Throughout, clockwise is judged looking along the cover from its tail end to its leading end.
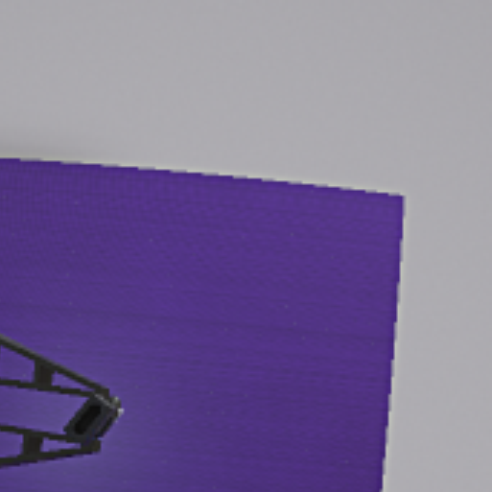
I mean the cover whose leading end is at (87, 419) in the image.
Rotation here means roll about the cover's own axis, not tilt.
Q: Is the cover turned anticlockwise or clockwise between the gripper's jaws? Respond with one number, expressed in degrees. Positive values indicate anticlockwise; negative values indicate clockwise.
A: 30
